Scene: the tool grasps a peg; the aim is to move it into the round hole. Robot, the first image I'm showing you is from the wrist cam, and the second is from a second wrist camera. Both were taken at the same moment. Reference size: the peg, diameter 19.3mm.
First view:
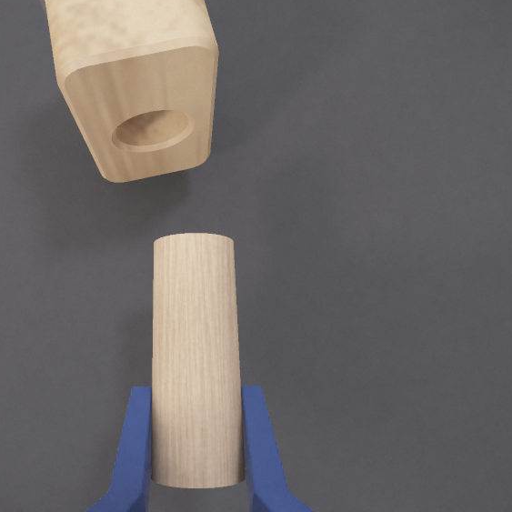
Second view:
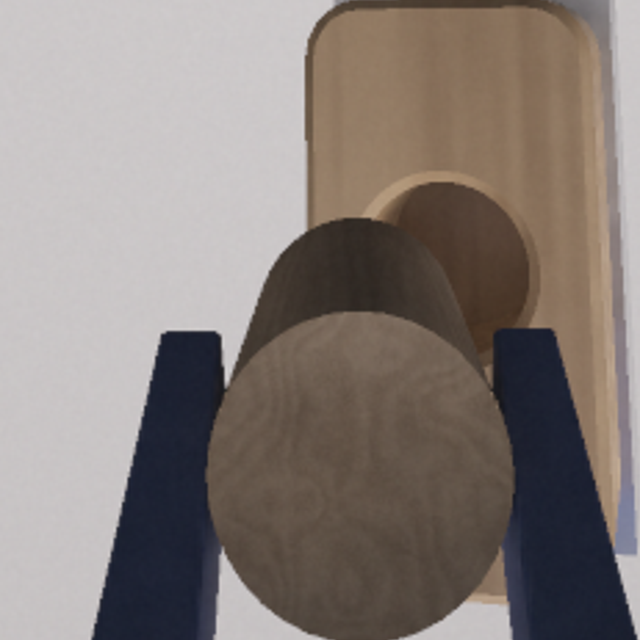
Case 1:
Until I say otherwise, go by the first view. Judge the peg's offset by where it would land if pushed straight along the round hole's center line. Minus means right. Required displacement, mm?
3.7 mm
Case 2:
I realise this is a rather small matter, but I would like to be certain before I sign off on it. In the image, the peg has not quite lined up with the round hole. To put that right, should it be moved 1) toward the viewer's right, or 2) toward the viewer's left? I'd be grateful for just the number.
2
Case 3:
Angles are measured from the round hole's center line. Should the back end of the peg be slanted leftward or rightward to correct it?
It should be slanted rightward.
